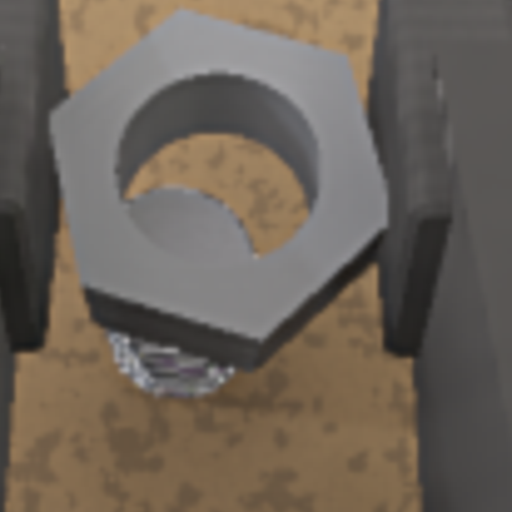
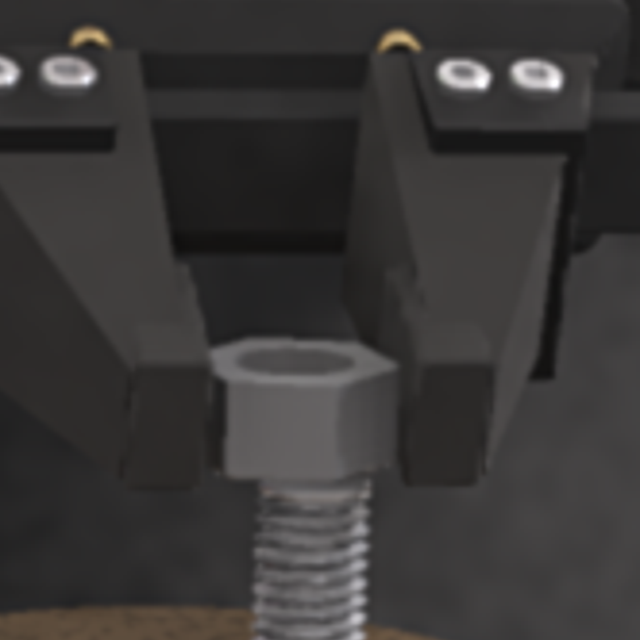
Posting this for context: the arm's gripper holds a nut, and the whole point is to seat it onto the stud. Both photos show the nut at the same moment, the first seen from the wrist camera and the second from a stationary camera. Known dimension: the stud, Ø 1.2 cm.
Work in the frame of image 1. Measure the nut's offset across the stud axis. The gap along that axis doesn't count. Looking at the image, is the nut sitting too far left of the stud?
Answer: No
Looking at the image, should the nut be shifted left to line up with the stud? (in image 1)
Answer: Yes
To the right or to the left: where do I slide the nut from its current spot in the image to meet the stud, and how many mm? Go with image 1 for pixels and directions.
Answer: To the left, 3 mm
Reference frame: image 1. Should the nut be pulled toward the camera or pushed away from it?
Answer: pulled
